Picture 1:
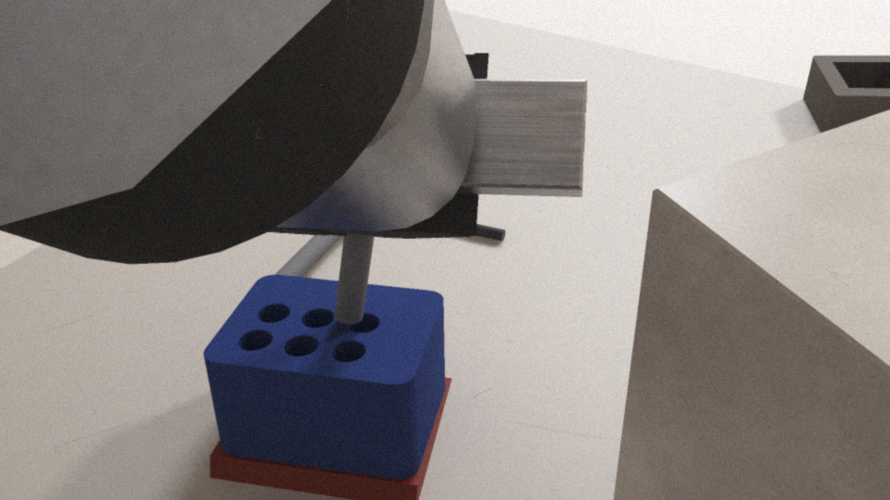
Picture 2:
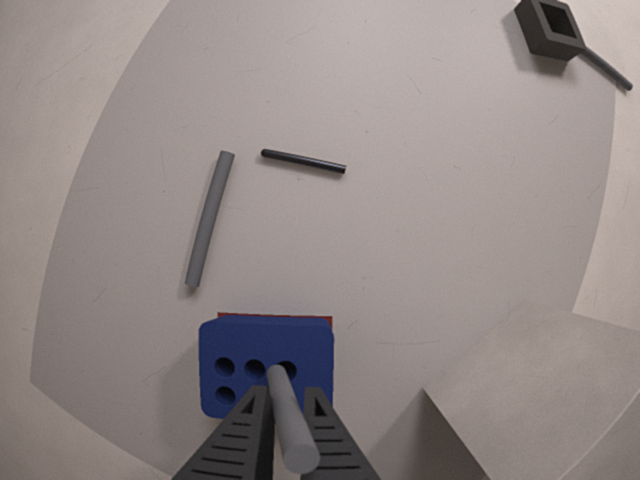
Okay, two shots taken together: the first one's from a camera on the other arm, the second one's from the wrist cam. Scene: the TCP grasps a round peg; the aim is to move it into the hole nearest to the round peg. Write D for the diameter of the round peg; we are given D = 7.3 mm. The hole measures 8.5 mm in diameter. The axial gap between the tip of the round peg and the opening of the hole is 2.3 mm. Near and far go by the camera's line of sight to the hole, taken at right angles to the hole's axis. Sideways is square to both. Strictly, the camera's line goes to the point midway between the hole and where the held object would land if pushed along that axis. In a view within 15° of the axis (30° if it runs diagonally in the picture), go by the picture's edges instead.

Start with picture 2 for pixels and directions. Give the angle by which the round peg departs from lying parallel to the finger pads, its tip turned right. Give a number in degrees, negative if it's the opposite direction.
-13

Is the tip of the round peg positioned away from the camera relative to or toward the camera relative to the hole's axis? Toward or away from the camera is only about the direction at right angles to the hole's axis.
Away

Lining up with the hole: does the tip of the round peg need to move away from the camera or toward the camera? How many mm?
2 mm toward

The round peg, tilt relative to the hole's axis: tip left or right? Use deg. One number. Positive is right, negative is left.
-10

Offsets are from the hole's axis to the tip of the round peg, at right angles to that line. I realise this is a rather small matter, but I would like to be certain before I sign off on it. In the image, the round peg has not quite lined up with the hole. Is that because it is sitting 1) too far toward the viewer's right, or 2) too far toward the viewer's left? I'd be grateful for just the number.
2
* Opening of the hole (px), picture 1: [362, 322]
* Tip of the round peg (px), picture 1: [348, 315]
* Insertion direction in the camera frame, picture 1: [0.01, 0.87, 0.50]
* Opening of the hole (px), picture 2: [285, 371]
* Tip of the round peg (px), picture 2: [276, 373]
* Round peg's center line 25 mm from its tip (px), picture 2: [282, 395]
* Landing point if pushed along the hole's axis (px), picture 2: [277, 372]
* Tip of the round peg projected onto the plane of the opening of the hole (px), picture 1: [349, 322]

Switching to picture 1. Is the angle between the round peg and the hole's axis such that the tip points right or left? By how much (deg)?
10° left

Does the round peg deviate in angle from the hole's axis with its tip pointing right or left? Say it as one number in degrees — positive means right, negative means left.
-10
